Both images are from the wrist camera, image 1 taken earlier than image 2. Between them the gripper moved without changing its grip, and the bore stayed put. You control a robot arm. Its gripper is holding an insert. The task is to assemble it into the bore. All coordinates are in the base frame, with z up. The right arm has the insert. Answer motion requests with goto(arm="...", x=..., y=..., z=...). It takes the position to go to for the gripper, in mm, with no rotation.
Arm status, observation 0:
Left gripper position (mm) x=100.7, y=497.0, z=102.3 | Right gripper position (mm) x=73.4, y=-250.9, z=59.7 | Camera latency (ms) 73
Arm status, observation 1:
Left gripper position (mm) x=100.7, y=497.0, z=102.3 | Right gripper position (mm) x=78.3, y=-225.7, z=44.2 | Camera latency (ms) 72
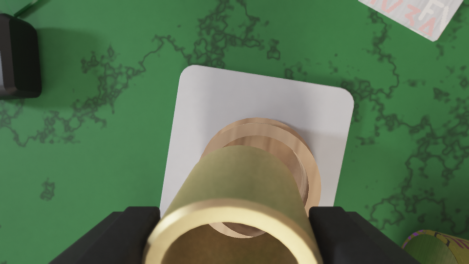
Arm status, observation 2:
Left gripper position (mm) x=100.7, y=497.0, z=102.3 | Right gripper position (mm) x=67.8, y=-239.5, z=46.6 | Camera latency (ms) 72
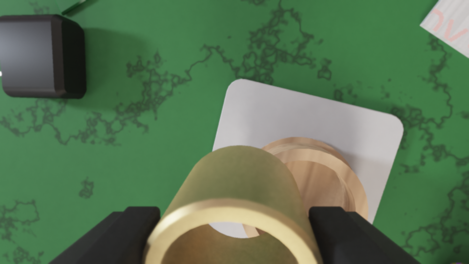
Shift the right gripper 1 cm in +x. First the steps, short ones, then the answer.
Now at x=67.8, y=-239.5, z=46.6
Move by x=10.0, y=0.0, z=0.0
x: 67.8 + 10.0 = 77.8
y: -239.5 + 0.0 = -239.5
z: 46.6 + 0.0 = 46.6
Answer: goto(arm="right", x=77.8, y=-239.5, z=46.6)
